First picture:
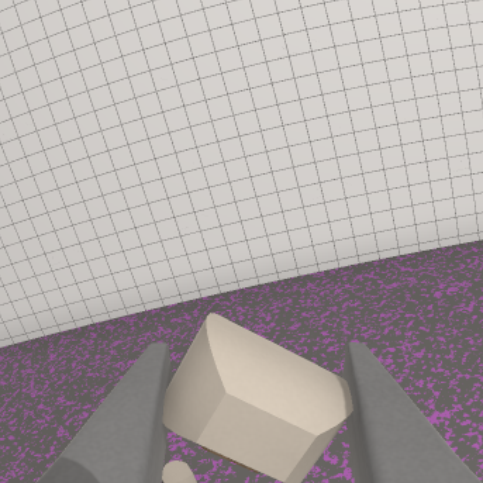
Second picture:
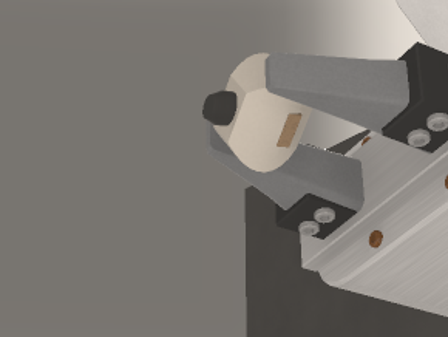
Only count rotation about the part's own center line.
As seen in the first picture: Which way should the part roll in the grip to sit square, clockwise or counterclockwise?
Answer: Counterclockwise
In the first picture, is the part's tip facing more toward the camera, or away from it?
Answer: Away
